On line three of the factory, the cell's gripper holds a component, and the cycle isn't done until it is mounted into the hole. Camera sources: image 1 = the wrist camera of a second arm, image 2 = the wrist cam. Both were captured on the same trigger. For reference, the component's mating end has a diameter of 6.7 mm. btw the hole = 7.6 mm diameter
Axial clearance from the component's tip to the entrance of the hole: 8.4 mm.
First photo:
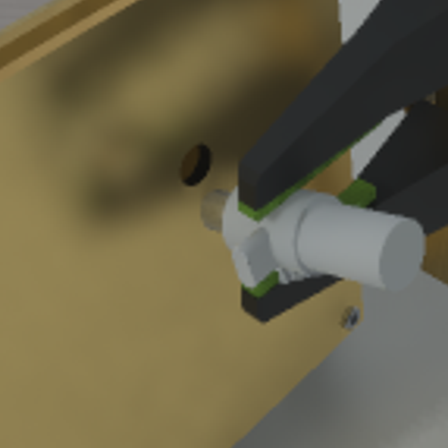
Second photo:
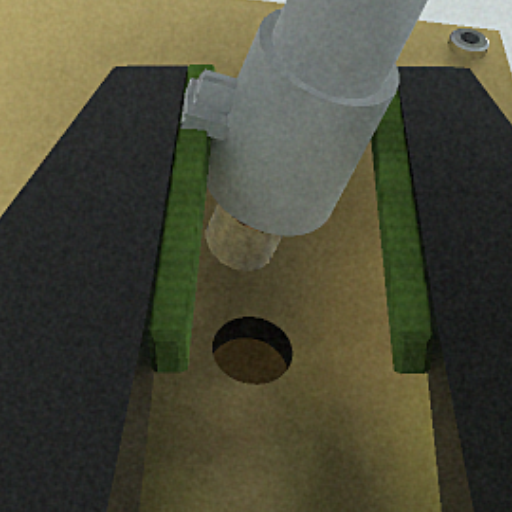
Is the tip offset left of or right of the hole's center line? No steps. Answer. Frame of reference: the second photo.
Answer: Left
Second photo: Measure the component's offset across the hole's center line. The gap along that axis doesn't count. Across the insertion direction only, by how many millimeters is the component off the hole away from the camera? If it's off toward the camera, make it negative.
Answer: +4.6 mm
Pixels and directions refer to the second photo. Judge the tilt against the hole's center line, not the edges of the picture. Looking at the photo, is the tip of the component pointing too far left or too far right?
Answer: It's pointing too far left.
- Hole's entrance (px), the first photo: (196, 165)
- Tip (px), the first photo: (214, 209)
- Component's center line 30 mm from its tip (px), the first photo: (356, 243)
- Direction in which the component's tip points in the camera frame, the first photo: [-0.75, -0.17, 0.64]
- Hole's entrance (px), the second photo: (252, 349)
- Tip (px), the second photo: (238, 243)
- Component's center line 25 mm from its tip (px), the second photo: (337, 38)
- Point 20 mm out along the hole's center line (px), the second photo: (283, 190)
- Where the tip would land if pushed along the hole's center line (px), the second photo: (228, 305)
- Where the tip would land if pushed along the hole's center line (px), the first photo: (178, 192)
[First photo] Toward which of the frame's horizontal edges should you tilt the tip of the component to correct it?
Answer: Toward the top edge
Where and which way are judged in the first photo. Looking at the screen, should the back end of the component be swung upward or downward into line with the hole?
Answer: downward
